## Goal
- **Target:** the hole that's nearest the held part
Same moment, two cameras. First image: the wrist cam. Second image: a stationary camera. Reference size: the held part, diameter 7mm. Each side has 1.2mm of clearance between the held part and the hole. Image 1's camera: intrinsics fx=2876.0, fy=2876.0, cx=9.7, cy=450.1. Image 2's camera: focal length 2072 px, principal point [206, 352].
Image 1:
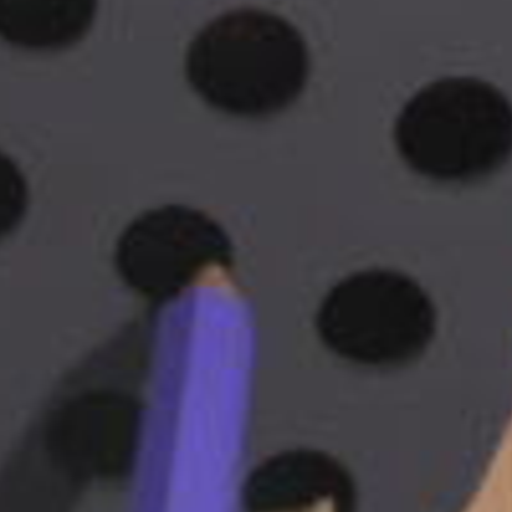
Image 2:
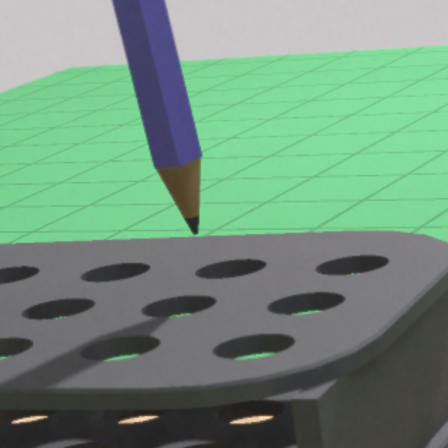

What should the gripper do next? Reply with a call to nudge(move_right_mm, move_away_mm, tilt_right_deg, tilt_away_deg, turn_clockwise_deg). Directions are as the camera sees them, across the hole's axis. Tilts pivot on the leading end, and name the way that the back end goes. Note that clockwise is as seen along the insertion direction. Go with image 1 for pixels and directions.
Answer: nudge(-3.2, 3.3, 5, -3, 0)
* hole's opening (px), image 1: [173, 260]
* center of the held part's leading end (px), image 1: [215, 263]
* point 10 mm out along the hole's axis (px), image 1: [175, 316]
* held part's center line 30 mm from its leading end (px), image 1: [186, 474]
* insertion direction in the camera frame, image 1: [0.03, -0.47, 0.88]
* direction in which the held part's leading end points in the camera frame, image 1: [0.12, -0.52, 0.84]
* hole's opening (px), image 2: [178, 306]
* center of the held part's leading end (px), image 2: [195, 233]
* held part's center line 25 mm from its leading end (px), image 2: [147, 38]
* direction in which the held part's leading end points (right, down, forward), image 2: [0.23, 0.92, 0.32]
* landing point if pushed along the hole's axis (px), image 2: [204, 296]
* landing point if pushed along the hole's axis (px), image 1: [212, 220]
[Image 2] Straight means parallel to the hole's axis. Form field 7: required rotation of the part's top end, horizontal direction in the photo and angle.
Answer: Right, 6°
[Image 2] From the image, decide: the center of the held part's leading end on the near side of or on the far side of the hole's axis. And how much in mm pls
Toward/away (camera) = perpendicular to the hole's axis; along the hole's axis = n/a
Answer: far side, 3 mm
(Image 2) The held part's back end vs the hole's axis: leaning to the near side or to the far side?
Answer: near side
